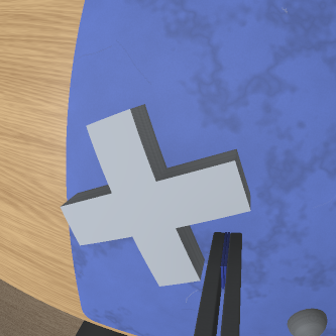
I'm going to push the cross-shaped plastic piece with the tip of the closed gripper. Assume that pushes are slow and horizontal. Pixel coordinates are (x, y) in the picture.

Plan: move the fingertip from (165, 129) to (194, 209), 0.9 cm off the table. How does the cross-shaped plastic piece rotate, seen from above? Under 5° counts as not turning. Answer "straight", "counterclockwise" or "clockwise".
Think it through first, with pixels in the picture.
In the picture, it goes mostly down.
The center of mass is at (149, 202).
The push's line passes right of the center of mass.
Pushing down, right of the center of mass, turns it clockwise.
Answer: clockwise
